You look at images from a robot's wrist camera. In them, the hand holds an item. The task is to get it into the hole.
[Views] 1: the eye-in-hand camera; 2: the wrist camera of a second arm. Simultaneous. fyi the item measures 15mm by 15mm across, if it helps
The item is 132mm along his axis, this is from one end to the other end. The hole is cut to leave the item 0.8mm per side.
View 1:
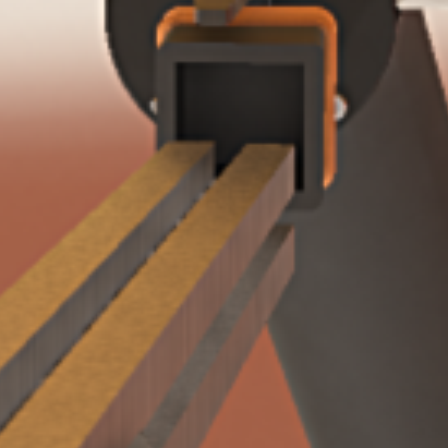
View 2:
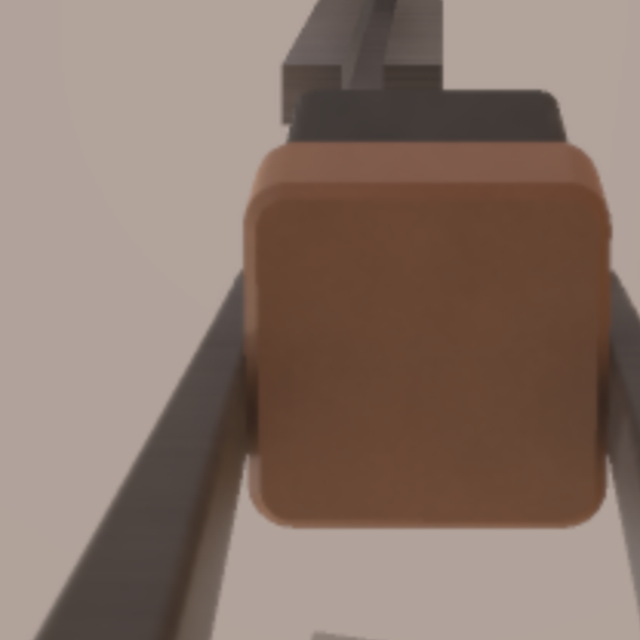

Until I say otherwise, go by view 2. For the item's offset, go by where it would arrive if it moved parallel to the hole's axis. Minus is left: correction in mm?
6.0 mm
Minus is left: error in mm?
-6.0 mm
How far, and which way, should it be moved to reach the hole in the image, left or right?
6.0 mm right
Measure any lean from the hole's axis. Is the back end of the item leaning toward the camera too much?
No
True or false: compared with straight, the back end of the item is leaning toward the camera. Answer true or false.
false
